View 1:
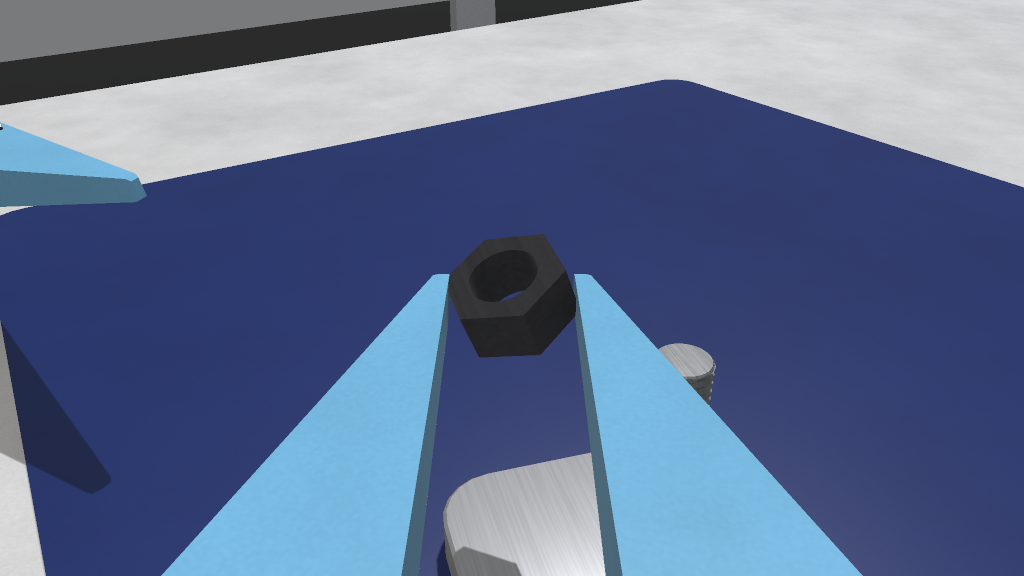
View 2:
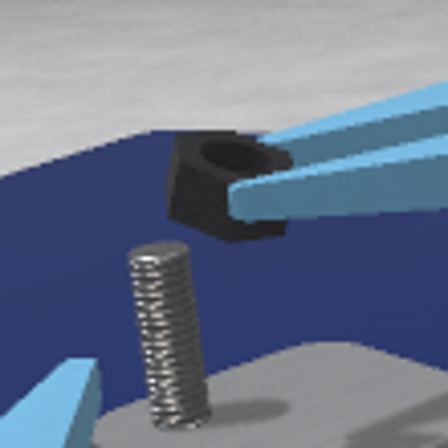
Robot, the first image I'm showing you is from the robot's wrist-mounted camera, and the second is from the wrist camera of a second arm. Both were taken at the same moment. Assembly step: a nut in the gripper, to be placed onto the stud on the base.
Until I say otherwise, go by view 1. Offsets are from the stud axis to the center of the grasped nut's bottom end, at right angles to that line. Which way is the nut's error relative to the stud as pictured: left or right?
Left
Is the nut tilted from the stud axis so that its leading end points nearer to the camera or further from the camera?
further
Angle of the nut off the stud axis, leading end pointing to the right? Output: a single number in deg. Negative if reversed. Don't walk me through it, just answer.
15
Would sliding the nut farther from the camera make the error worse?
No
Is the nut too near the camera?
Yes
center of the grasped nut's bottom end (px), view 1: (520, 315)
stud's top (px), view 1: (684, 359)
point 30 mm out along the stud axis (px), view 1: (703, 215)
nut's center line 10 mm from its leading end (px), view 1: (503, 275)
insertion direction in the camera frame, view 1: [0.00, 0.87, 0.50]
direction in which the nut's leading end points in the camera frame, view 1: [0.30, 0.69, 0.66]
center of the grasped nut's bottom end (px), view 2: (223, 213)
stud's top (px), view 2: (158, 249)
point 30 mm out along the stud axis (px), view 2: (135, 87)
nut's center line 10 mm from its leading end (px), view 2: (236, 157)
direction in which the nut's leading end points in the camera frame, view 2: [-0.24, 0.83, 0.51]
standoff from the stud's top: 12 mm
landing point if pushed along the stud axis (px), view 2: (232, 284)
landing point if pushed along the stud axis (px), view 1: (520, 371)
